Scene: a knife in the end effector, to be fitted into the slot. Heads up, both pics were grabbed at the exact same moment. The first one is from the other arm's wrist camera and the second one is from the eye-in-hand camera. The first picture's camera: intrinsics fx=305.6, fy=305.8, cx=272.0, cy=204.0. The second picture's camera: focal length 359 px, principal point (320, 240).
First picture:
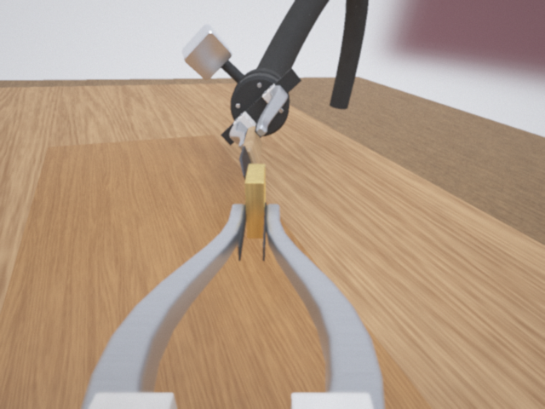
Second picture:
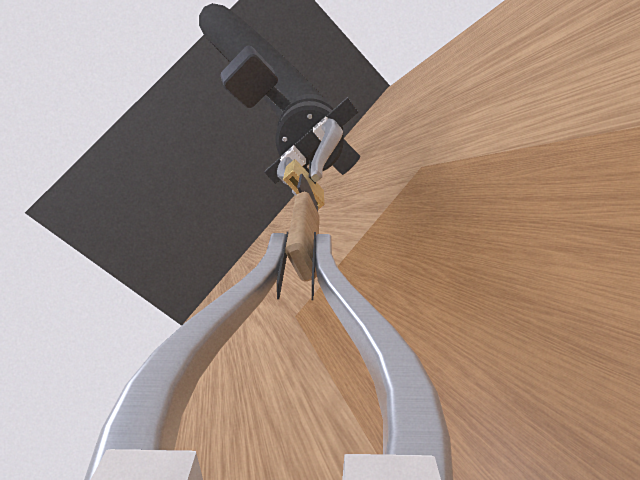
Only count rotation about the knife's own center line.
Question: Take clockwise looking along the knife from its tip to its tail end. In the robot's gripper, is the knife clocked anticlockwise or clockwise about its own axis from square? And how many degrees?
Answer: 24° clockwise
